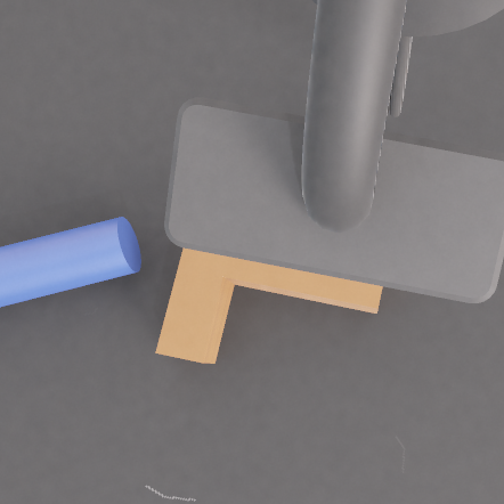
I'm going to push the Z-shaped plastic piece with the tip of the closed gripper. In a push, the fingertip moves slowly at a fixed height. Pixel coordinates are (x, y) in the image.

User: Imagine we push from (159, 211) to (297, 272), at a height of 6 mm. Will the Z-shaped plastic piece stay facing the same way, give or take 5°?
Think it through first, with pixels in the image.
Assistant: In the image, it goes mostly right.
The center of mass is at (286, 269).
The push's line passes through the center of mass.
Pushing right, through the center of mass, slides it with almost no turn.
Answer: Yes.
